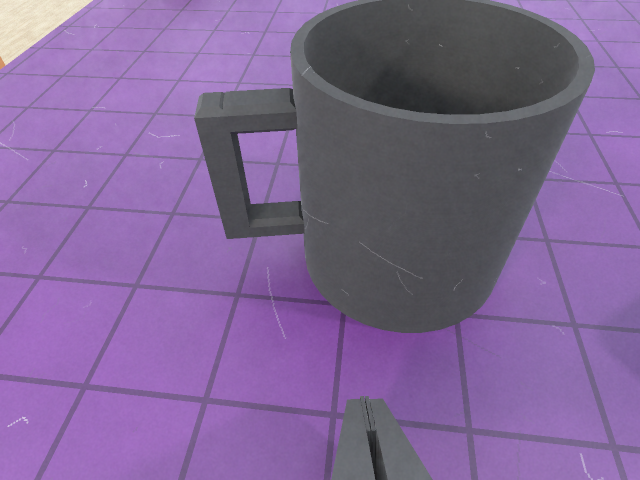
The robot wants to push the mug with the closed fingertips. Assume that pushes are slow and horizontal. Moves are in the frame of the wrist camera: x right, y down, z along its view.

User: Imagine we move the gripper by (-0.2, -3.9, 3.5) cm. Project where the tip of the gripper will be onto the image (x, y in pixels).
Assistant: (348, 272)

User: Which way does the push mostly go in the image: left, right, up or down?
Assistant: up

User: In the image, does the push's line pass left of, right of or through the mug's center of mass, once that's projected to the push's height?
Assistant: Left of it

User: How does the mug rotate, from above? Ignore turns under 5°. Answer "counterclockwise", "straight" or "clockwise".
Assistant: clockwise

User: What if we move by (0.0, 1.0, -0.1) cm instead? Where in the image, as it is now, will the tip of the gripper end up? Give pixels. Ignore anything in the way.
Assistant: (364, 462)

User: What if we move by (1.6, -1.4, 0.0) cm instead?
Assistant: (423, 373)

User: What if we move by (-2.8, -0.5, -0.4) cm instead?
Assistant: (258, 411)
